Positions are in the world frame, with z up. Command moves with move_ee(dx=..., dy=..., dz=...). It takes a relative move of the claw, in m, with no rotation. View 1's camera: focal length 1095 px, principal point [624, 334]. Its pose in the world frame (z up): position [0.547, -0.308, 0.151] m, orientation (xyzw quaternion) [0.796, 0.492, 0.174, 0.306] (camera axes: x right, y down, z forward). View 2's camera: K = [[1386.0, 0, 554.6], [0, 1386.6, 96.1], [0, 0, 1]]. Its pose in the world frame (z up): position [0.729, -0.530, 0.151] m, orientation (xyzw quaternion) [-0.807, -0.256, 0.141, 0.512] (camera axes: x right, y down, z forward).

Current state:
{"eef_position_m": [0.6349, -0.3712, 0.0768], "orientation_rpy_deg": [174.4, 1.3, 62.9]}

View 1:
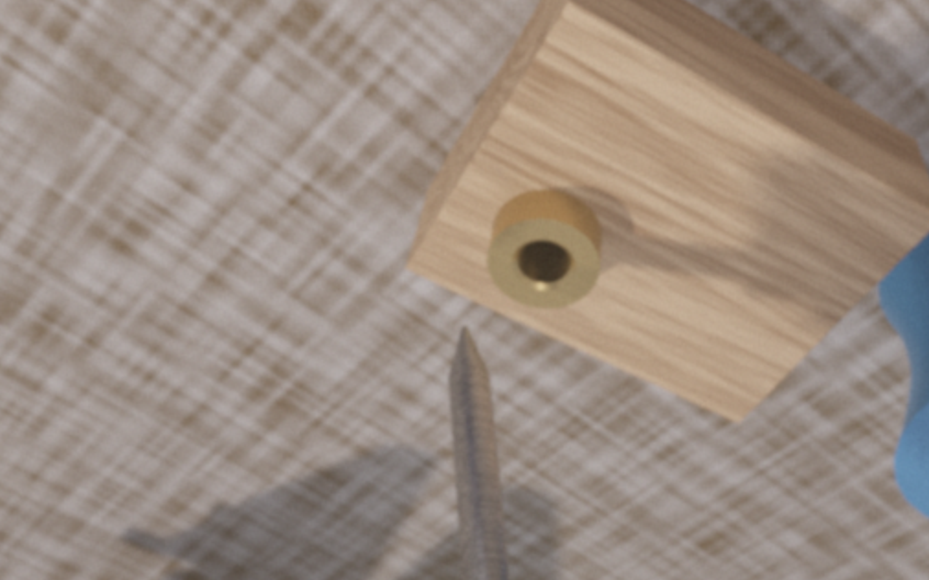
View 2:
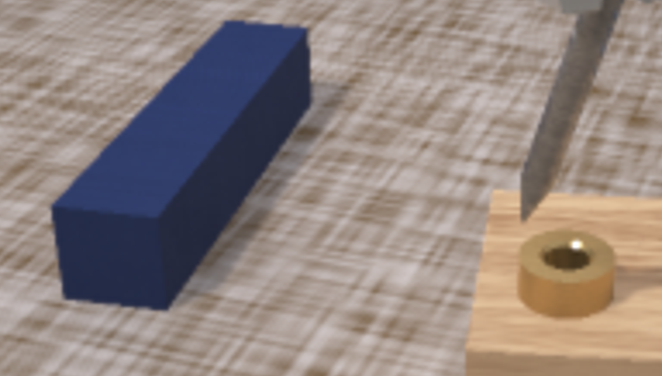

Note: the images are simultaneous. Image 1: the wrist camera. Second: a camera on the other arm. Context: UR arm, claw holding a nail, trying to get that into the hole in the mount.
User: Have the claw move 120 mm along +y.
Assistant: move_ee(dx=0.0000, dy=0.1200, dz=0.0000)
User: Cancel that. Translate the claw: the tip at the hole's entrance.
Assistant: move_ee(dx=0.0022, dy=0.0102, dz=-0.0107)
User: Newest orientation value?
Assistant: [174.4, 1.3, 62.9]
